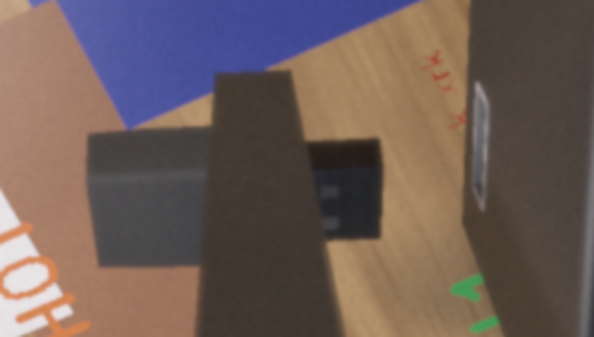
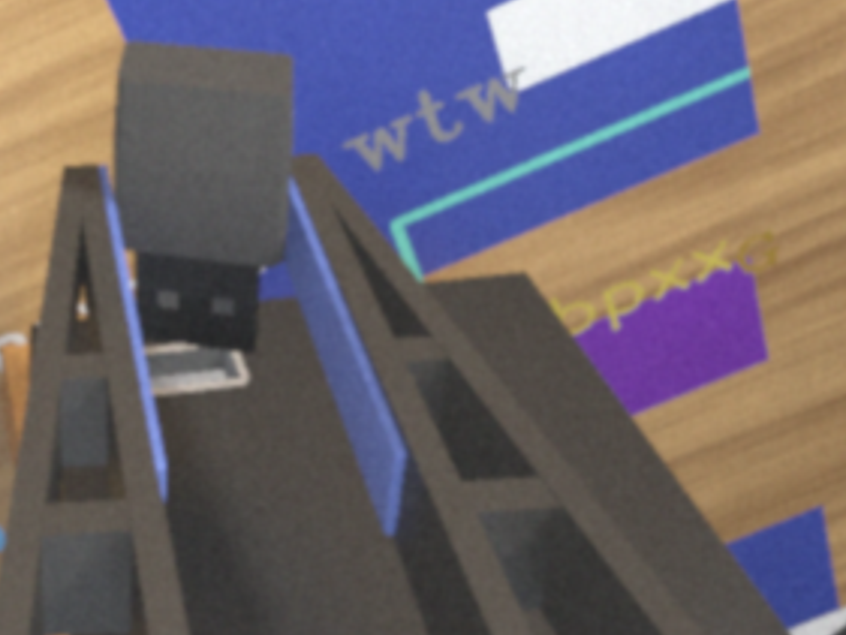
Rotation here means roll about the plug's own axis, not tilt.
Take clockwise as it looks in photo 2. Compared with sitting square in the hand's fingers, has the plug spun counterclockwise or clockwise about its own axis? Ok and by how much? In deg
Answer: 15° clockwise

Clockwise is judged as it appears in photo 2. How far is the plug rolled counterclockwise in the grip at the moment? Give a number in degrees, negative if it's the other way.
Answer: -15

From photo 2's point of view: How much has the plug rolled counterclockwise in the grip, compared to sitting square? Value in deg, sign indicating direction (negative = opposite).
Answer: -15

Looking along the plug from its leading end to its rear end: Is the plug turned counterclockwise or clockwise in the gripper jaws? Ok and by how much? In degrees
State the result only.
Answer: 15° counterclockwise
